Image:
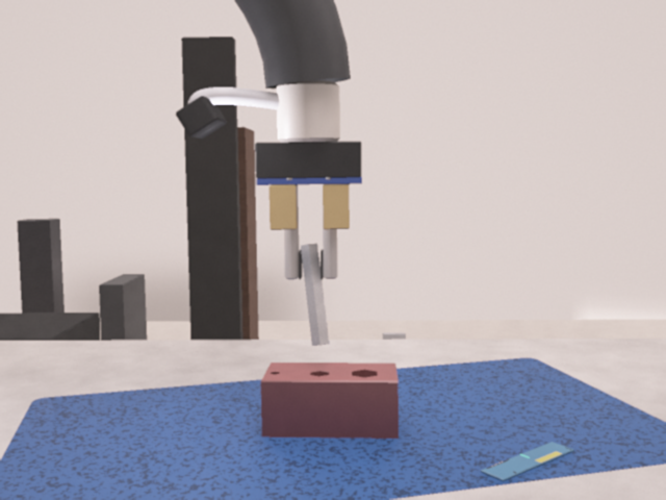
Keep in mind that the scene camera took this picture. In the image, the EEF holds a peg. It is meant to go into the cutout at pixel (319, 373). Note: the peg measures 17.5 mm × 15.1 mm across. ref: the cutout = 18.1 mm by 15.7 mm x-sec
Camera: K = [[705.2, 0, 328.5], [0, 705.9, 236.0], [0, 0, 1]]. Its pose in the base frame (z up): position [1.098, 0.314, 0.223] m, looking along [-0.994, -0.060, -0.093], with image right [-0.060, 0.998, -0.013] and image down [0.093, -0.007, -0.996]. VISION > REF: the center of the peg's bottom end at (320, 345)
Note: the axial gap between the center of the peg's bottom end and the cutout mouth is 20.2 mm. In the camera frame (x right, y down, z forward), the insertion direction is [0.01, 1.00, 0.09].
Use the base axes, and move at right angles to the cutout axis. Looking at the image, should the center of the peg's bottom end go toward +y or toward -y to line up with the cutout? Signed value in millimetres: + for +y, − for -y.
0.0
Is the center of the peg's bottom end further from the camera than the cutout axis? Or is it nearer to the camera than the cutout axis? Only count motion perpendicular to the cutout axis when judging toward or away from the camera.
Further
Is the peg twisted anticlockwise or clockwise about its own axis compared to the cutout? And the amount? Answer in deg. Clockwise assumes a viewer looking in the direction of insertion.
Anticlockwise, 2°
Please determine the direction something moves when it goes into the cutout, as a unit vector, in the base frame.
[0.00, 0.00, -1.00]
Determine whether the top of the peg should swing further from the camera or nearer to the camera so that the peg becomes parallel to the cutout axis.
Nearer
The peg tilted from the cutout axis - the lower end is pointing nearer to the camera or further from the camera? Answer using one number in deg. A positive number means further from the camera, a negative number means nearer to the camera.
-15
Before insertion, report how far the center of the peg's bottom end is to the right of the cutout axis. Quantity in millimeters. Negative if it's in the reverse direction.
1.3
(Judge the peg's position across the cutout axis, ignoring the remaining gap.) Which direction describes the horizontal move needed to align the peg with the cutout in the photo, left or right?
Left
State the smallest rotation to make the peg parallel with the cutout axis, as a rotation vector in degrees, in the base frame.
[-7, 14, 0]
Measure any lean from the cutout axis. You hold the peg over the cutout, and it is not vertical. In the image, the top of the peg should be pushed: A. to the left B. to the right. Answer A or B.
B
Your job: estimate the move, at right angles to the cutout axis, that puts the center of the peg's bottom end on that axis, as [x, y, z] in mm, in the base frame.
[18.5, 0.0, 0.0]
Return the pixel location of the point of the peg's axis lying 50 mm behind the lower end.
(314, 289)
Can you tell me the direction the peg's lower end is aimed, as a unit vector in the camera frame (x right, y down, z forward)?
[0.12, 0.98, -0.16]
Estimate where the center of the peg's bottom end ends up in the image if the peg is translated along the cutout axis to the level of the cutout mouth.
(321, 367)
